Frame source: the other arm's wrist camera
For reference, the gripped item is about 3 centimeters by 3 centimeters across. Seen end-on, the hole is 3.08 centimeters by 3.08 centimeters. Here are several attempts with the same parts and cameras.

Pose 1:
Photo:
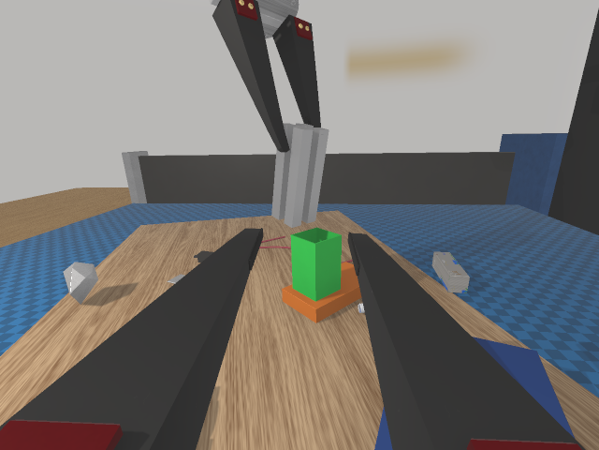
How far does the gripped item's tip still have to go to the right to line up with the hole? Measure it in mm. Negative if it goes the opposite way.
+21
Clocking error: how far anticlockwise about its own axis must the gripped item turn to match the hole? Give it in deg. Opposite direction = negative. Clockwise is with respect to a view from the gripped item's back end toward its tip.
-2
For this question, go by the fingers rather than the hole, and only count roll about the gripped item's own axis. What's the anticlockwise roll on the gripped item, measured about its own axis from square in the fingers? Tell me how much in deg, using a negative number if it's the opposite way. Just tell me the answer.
+1
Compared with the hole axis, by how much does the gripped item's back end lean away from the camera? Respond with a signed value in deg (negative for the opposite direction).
-8

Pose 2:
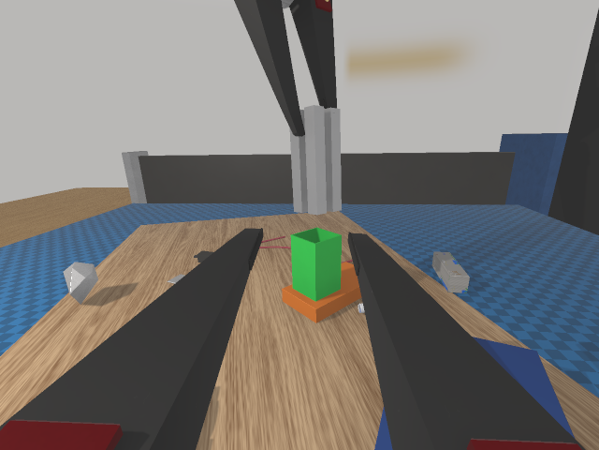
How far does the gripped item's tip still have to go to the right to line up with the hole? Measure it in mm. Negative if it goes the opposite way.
-1
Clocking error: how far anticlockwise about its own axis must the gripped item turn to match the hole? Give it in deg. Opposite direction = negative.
-1
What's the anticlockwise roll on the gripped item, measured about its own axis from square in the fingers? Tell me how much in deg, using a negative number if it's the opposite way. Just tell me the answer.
+1
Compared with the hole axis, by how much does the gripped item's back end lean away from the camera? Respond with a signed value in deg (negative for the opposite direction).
+5

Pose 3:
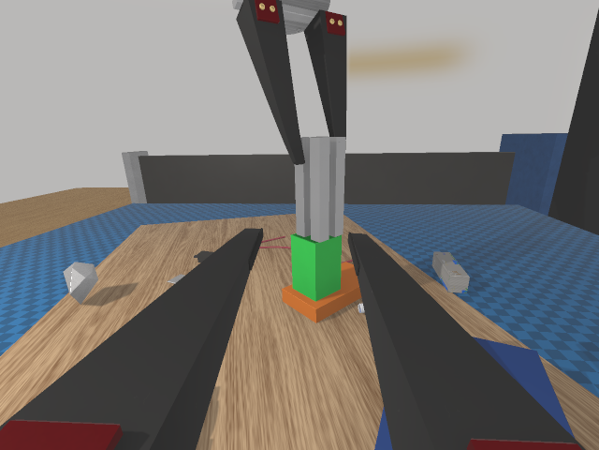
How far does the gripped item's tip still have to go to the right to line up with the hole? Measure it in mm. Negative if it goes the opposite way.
-3
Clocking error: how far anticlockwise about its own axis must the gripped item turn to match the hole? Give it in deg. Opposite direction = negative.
-1
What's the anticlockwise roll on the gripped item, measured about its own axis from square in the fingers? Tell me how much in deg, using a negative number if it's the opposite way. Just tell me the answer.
+11
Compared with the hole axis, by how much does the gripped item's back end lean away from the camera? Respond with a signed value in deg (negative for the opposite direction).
-1

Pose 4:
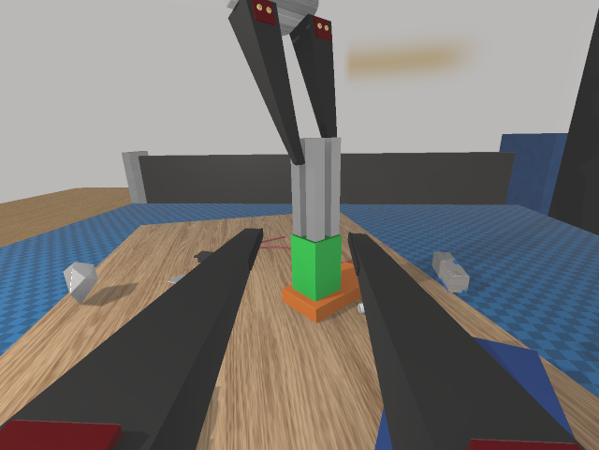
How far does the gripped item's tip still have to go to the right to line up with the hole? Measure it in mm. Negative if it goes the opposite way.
0
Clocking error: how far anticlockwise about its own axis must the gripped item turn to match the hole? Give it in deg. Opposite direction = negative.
0
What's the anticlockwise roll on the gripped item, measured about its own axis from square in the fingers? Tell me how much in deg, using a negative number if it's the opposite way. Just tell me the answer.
0
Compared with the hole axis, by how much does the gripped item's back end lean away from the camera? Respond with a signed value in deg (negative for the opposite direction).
0

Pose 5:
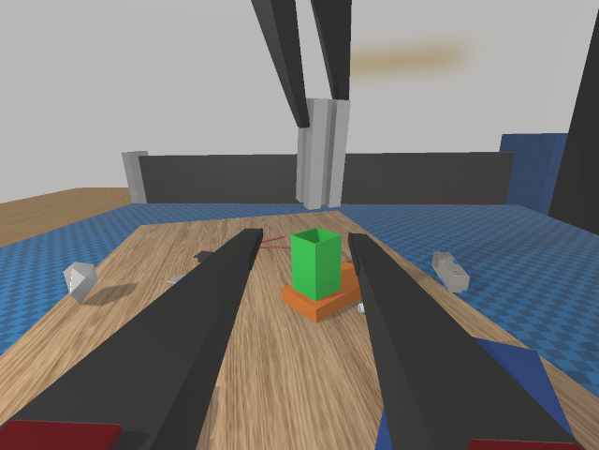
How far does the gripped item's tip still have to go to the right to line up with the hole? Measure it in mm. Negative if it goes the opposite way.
-1
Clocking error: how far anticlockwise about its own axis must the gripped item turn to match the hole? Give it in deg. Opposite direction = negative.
+19
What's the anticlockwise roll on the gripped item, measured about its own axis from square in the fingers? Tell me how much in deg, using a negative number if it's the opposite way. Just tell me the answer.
-19
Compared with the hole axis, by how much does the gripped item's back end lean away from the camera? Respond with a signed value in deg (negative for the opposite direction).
-7

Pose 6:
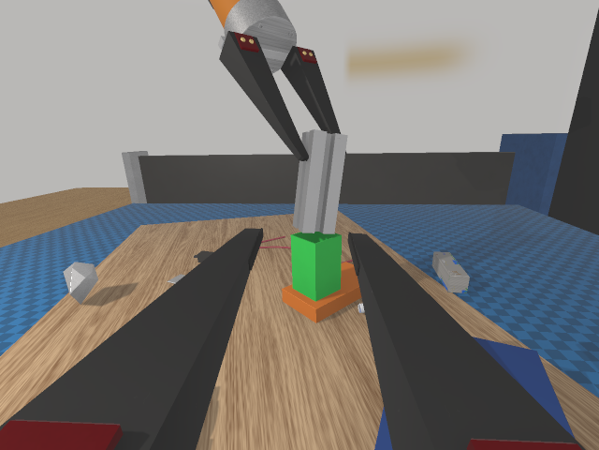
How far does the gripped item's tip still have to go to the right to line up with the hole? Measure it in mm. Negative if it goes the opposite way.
+3
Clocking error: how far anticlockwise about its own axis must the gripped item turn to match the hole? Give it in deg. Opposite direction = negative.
+23
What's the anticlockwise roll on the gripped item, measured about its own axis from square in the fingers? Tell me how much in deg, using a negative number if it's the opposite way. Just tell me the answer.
-23
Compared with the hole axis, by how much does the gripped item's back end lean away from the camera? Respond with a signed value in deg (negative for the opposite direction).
+7

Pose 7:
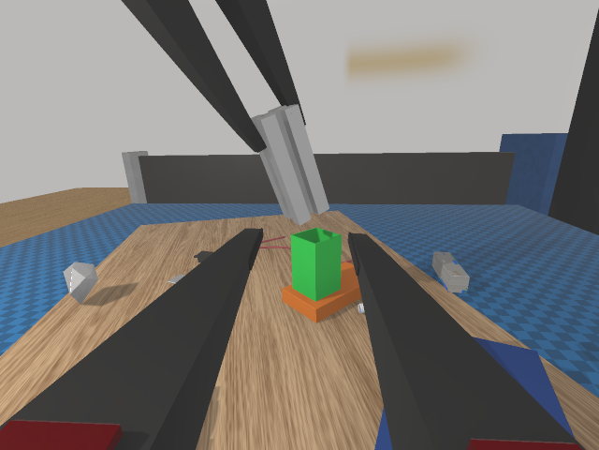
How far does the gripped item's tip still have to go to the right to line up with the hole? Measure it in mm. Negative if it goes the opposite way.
+9
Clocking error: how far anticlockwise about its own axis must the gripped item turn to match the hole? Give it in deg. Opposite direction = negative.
+12
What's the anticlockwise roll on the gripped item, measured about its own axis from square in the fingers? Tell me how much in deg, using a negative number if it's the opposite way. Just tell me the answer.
-12
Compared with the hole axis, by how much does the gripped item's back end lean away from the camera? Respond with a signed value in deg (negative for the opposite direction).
-13

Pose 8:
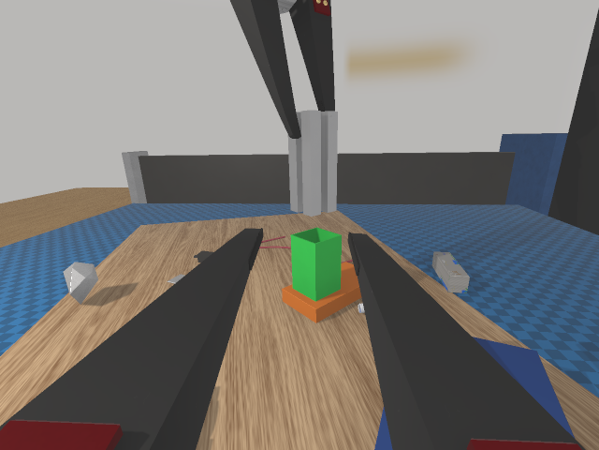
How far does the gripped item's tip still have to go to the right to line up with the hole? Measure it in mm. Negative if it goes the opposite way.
+2
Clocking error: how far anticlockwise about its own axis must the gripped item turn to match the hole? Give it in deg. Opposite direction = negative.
+2
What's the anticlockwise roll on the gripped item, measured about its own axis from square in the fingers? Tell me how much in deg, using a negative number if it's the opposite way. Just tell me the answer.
0
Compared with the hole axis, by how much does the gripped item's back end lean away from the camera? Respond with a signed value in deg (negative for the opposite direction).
0
